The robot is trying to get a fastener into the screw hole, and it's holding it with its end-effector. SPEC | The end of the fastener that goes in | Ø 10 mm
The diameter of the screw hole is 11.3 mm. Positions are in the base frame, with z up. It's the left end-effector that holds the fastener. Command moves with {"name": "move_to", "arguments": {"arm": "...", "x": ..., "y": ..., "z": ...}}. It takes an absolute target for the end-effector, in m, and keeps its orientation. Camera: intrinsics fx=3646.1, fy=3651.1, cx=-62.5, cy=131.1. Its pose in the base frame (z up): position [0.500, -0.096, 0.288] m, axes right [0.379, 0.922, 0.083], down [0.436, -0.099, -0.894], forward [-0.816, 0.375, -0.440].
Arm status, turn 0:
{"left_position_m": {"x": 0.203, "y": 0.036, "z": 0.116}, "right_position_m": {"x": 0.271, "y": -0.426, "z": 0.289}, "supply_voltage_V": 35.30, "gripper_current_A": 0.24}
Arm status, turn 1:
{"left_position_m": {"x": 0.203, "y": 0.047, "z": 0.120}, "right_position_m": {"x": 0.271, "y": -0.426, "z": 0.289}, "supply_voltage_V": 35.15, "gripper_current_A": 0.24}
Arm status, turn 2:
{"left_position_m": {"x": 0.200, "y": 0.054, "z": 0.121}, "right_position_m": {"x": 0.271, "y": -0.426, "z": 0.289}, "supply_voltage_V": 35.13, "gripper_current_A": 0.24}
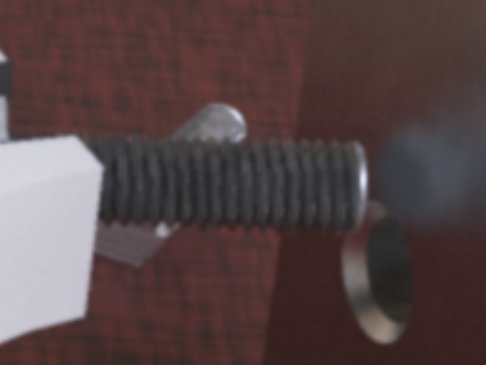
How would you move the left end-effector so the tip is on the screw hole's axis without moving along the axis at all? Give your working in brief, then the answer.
Now at {"x": 0.200, "y": 0.054, "z": 0.121}
Move by {"x": 0.002, "y": 0.000, "z": -0.009}
x: 0.200 + 0.002 = 0.202
y: 0.054 + 0.000 = 0.054
z: 0.121 - 0.009 = 0.112
So: {"name": "move_to", "arguments": {"arm": "left", "x": 0.202, "y": 0.054, "z": 0.112}}

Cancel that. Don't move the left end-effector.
{"name": "move_to", "arguments": {"arm": "left", "x": 0.200, "y": 0.054, "z": 0.121}}
